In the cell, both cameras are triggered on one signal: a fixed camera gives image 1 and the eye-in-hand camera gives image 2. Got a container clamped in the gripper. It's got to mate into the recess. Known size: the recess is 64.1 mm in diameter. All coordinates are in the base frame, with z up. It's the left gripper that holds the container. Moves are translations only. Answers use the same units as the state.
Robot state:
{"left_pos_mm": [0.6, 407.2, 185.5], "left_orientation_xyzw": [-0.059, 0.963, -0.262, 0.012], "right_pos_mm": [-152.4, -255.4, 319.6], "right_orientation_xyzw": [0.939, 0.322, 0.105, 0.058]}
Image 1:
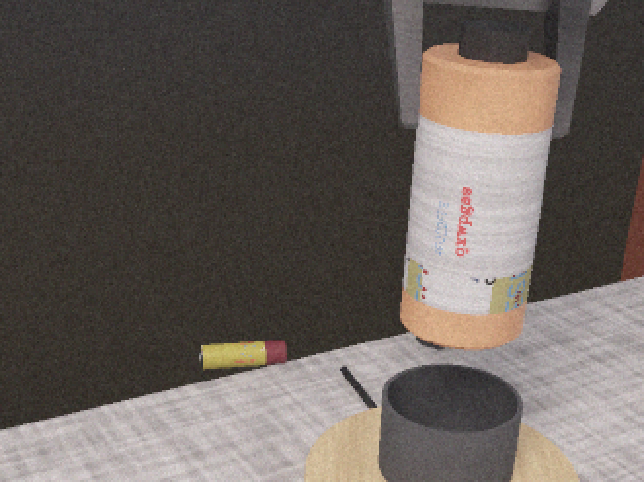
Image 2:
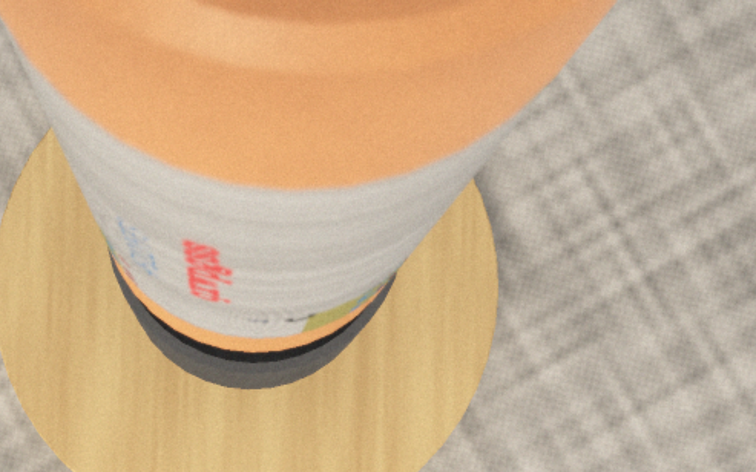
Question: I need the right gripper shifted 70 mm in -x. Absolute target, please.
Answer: [-222.4, -255.4, 319.6]

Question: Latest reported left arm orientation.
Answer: [-0.059, 0.963, -0.262, 0.012]
